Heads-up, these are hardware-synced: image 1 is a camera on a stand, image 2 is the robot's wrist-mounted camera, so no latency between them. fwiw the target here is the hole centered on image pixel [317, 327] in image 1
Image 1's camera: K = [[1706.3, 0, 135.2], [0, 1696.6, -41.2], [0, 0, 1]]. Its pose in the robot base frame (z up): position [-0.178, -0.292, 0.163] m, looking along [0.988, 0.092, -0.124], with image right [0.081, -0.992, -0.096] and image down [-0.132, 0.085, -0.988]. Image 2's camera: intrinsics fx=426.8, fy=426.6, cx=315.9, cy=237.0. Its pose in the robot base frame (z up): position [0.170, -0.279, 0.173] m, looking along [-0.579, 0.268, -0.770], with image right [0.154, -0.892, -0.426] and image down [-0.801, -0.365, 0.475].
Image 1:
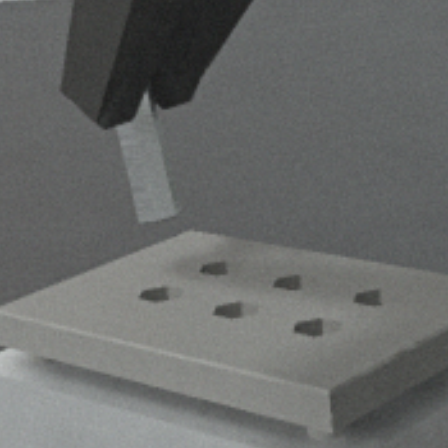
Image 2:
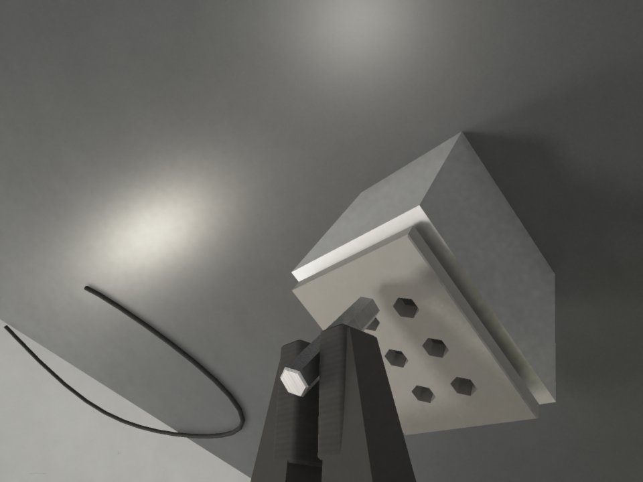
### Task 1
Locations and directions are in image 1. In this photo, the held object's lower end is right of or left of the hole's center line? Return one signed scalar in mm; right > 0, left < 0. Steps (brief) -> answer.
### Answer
Tip at (160, 219), hole at (317, 327)
Gap along the axis ≈ 8.2 mm
Pushed straight in, it lands at (165, 268)
Its miss has a component of 145.5 px left
Scale that way ≈ 6.59 px/mm
Offset = 145.5 / 6.59 = 22.1 mm
=> -22.1
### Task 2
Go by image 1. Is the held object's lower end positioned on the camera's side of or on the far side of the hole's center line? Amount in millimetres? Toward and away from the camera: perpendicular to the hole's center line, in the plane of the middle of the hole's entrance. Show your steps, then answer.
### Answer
Image 1: tip at (160, 219), hole at (317, 327)
Image 2: tip at (368, 307), hole at (423, 394)
Let g be the gap along the axis, d the offset away from image 1's camera, and s the offset to the right in image 1
s ≈ -22.1 mm
In image 1 it looks 18.7 mm out along the axis: 0.94 g + 0.34 d + 0.02 s = 18.7
In image 2 it looks -15.9 mm out along the axis: 0.77 g - 0.64 d + 0.04 s = -15.9
Solving: g = 8.3 mm, d = 33.4 mm
=> Far side, 33.4 mm
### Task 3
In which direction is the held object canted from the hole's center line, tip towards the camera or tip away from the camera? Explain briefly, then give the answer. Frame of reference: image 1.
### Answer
If it were straight, the held object would be seen about 74° from end-on
It's seen about 83° from end-on
Its back end leans 83 - 74 = 9° away from the camera, so its tip points towards the camera
=> Towards
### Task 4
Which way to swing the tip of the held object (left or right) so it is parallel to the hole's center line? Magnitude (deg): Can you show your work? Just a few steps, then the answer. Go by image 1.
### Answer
Tip at (160, 219)
10 mm back along its center line: (146, 159)
If it were straight, that would be at (155, 159)
The difference has a component of 8.7 px left
At about 6.2 px/mm, that's 8.7 / 6.2 = 1.4 mm
Its back end leans asin(1.4 / 10) = 8° that way, so its tip points right
=> Left, 8°
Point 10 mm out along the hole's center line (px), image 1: (312, 259)
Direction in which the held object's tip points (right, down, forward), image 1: [0.23, 0.97, -0.02]
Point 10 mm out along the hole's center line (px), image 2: (415, 419)
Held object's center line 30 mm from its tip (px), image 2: (308, 367)
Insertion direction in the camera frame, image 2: [0.43, -0.47, 0.77]
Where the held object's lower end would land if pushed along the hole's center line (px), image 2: (377, 290)
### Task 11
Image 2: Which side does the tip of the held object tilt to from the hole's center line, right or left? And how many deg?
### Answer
Right, 8°
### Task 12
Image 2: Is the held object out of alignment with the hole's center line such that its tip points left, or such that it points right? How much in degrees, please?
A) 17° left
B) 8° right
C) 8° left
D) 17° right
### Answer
B
